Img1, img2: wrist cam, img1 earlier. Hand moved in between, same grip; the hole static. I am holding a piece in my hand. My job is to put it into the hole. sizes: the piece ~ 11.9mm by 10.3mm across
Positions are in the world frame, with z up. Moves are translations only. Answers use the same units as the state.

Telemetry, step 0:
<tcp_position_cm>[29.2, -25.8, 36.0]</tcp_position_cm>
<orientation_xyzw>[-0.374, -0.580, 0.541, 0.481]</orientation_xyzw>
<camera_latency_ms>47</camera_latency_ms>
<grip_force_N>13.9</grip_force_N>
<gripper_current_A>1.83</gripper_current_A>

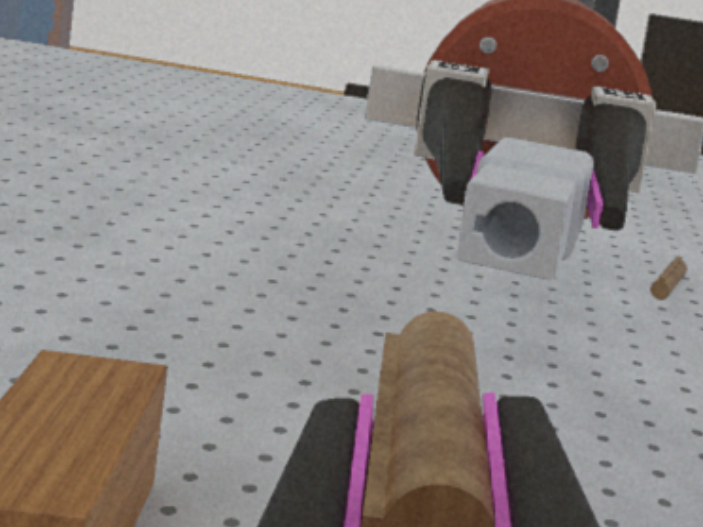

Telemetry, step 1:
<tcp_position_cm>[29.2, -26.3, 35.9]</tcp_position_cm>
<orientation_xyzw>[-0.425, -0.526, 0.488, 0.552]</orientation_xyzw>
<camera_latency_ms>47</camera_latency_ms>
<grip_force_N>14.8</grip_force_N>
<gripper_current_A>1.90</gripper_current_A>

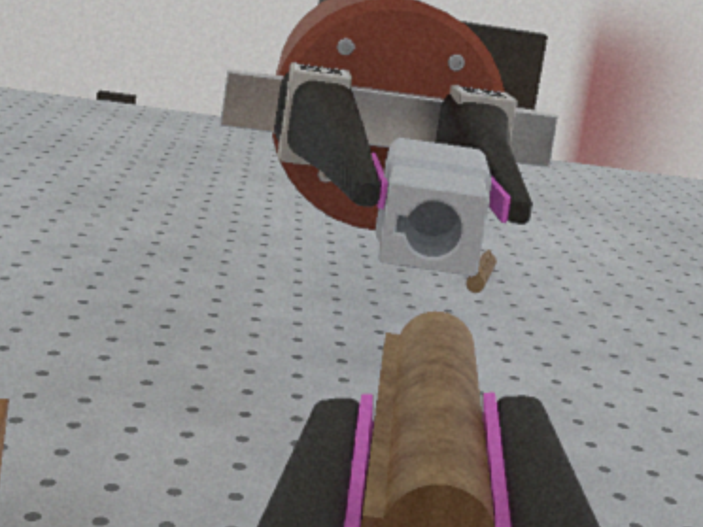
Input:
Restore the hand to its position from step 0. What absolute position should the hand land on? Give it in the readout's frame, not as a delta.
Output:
[29.2, -25.8, 36.0]

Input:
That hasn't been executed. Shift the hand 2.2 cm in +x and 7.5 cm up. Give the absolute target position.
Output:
[31.4, -26.3, 43.4]
